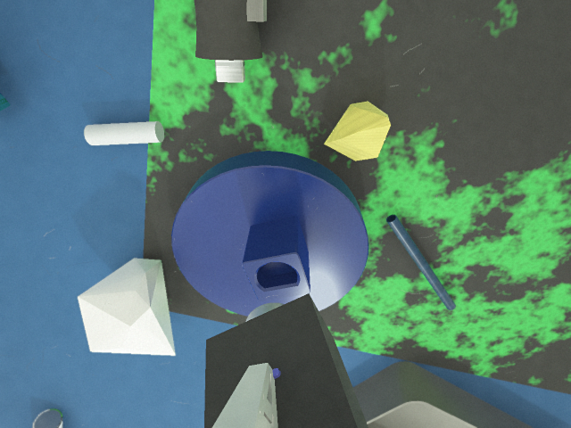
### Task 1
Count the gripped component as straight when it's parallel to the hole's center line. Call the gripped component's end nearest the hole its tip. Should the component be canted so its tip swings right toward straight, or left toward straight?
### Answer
Right
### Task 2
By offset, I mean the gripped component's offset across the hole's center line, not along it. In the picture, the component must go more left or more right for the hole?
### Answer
More right
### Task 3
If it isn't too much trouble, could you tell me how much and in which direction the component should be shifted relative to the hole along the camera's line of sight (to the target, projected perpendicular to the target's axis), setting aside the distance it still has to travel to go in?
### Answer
4.7 mm away from the camera
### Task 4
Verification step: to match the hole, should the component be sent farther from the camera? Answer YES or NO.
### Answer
YES
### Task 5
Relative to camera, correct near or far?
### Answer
Far
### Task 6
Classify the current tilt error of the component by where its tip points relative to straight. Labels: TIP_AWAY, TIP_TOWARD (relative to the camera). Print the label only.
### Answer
TIP_AWAY
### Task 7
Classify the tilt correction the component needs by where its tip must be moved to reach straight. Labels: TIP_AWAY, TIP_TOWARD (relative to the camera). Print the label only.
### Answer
TIP_TOWARD
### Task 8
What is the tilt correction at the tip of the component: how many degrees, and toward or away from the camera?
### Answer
2° toward the camera
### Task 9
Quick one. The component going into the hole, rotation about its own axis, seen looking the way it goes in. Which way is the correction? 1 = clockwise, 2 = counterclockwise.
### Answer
1
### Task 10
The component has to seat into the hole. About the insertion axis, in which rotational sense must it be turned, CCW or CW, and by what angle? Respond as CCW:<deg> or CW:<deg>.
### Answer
CW:7
